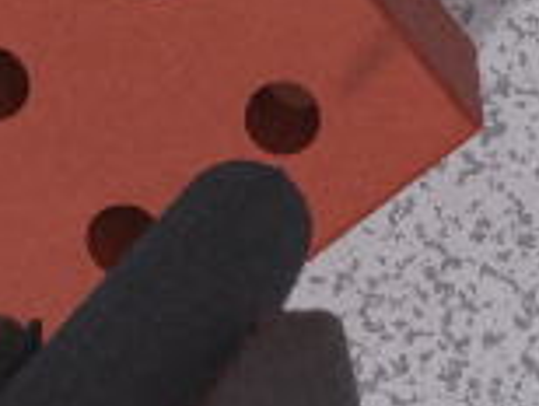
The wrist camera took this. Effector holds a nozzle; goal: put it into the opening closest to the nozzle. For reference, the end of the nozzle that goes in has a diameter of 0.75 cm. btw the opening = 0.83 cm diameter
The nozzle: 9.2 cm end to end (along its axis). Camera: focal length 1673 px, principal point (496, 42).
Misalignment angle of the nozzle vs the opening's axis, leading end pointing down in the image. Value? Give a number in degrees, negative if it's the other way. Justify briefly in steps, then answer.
Leading end at (279, 172)
50 mm back along its center line: (192, 305)
If it were straight, that would be at (216, 341)
The difference has a component of 35.7 px up in the image
At about 12.86 px/mm, that's 35.7 / 12.86 = 2.8 mm
Its rear end leans asin(2.8 / 50) = 3° that way, so its leading end points down in the image
Answer: 3
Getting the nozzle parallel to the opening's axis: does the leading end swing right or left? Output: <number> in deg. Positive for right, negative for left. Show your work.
Leading end at (279, 172)
50 mm back along its center line: (192, 305)
If it were straight, that would be at (216, 341)
The difference has a component of 23.3 px left
At about 13.53 px/mm, that's 23.3 / 13.53 = 1.7 mm
Its rear end leans asin(1.7 / 50) = 2° that way, so its leading end points right
Answer: -2
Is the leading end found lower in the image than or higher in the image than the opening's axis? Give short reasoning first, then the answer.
Leading end at (279, 172), opening at (282, 118)
Gap along the axis ≈ 7.1 mm
Pushed straight in, it lands at (285, 155)
Its miss has a component of 37.1 px down in the image
Scale that way ≈ 9.04 px/mm
Offset = 37.1 / 9.04 = 4.1 mm
Answer: lower
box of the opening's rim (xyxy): [244, 81, 321, 155]
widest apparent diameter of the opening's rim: 77 px
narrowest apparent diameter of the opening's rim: 74 px
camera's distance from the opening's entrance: 18.2 cm
